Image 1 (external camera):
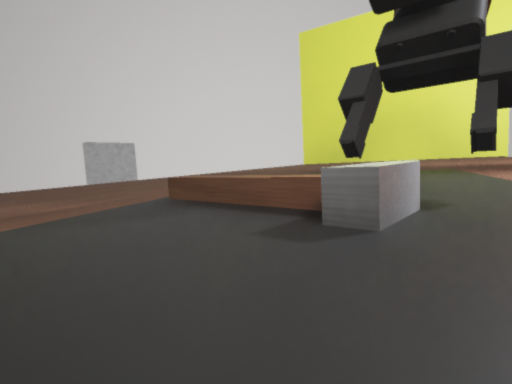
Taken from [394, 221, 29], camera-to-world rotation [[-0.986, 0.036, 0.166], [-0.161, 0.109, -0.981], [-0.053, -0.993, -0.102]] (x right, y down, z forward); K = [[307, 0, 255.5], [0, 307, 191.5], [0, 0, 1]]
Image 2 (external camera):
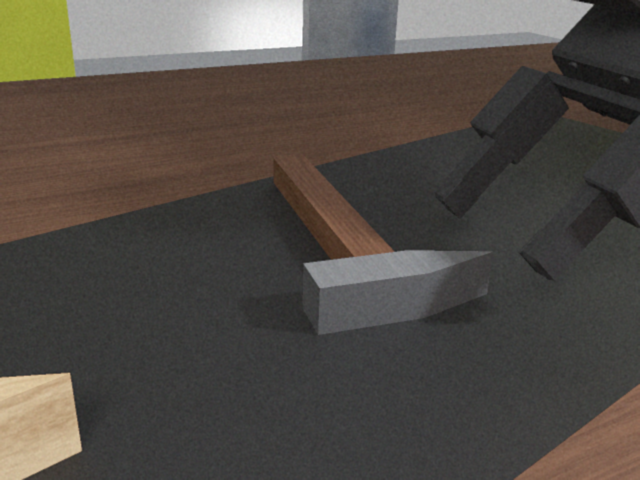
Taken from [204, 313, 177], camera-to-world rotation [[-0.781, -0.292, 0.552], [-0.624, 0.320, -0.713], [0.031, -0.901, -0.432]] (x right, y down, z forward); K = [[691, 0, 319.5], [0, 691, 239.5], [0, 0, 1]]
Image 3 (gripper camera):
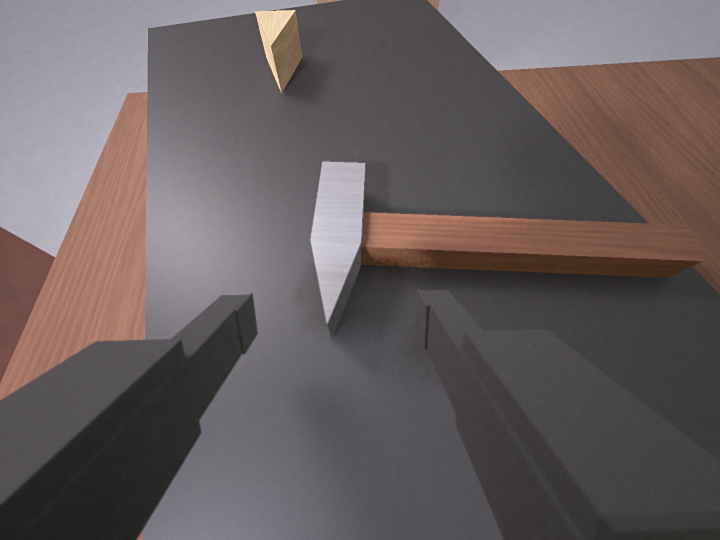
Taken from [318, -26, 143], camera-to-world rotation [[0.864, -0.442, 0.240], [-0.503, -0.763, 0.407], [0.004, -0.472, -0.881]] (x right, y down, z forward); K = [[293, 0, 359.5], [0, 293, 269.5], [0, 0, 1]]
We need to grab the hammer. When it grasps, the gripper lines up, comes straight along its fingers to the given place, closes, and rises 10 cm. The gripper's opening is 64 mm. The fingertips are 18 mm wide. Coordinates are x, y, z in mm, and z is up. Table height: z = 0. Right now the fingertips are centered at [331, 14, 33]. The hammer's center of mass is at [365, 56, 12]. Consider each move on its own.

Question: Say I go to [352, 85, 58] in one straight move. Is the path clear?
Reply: Yes

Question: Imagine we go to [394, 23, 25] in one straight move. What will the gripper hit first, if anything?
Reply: The hammer
